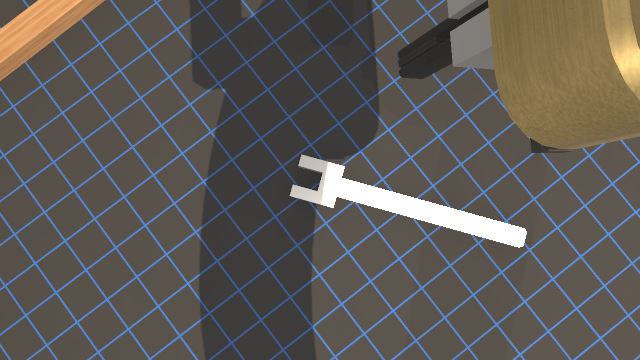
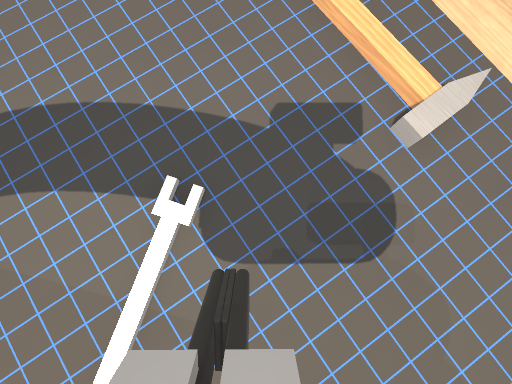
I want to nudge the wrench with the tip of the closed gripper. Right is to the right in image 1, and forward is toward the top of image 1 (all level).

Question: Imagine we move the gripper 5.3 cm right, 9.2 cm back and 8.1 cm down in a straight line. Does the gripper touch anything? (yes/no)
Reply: no
